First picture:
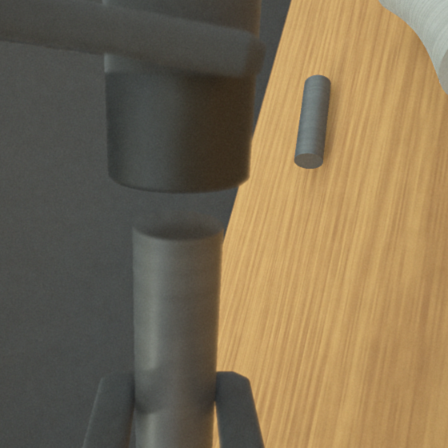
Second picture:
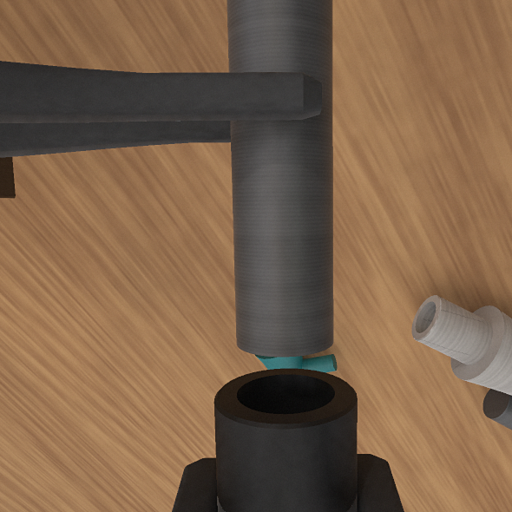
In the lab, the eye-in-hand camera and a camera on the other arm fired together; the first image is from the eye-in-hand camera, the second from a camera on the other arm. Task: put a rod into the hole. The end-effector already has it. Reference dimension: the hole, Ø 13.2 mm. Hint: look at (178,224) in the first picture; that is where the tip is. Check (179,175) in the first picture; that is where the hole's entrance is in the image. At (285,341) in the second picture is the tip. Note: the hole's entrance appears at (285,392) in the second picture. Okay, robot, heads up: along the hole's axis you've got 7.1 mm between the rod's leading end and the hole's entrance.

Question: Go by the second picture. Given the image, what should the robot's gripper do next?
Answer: It's lined up and straight, so slide it straight in.
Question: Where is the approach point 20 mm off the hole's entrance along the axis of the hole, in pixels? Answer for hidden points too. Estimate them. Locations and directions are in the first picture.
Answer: (176,304)
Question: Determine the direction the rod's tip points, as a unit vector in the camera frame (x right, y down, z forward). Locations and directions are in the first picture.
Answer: [0.03, -0.96, -0.29]
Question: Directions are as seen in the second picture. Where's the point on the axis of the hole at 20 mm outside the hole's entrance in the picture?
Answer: (283,244)
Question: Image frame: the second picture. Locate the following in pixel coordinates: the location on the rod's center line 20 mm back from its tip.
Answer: (282,189)
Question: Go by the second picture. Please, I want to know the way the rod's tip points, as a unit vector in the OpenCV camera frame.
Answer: [0.01, 0.99, 0.12]
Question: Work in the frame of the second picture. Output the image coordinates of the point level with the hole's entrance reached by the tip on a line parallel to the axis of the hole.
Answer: (285,392)
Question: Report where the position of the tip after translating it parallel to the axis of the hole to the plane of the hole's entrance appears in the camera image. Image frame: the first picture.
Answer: (179,175)
